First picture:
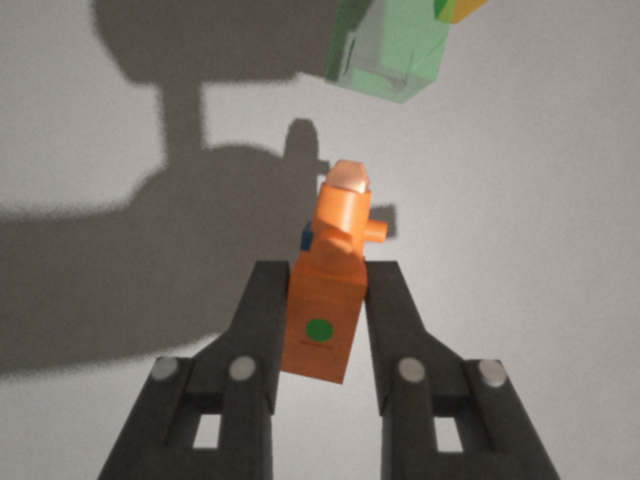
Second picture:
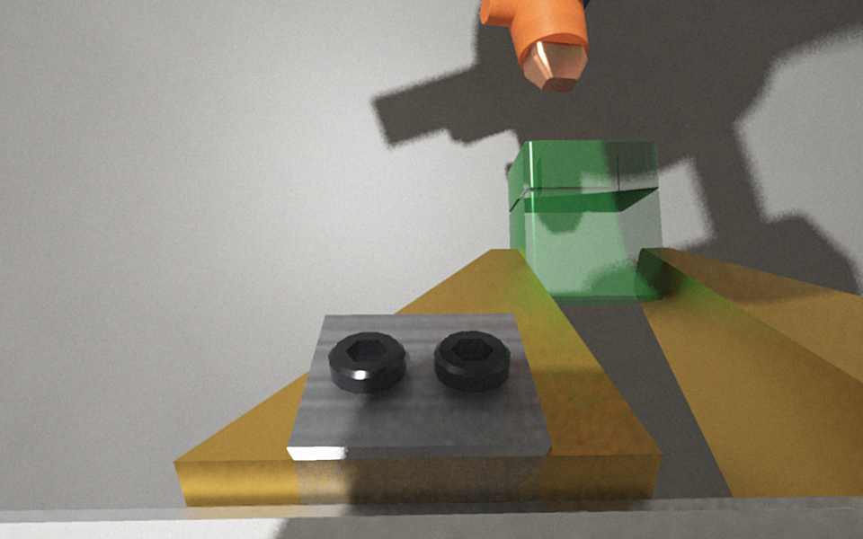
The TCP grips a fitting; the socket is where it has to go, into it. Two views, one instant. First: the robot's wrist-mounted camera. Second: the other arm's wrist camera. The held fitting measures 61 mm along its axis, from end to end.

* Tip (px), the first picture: (351,161)
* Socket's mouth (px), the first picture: (373,82)
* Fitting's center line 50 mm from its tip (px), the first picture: (319,327)
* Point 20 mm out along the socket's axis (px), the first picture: (351,177)
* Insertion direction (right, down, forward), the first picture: [0.21, -0.96, -0.16]
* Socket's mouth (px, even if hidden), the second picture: (575,157)
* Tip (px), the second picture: (559,85)
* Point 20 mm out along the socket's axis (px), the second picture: (570,43)
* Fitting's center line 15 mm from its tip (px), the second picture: (546,19)
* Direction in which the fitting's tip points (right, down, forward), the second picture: [0.09, 0.94, -0.32]
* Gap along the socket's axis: 1.58 cm
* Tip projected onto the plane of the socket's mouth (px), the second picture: (563,170)
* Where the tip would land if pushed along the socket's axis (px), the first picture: (366,92)
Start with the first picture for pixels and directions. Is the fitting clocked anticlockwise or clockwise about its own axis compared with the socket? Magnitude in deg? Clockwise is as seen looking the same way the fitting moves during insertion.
Anticlockwise, 12°
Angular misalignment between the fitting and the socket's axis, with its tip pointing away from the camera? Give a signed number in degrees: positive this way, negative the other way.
-12
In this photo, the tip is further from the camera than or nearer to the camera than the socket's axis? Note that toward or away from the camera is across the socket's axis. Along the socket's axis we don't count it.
Further
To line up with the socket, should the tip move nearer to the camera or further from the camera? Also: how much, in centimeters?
Nearer, 0.67 cm
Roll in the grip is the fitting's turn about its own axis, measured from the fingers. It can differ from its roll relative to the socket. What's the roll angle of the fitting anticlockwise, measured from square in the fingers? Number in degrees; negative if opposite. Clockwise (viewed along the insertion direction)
6
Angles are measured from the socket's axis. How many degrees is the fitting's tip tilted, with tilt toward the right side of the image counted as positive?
-2°
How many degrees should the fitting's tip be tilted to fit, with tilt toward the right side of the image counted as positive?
2°
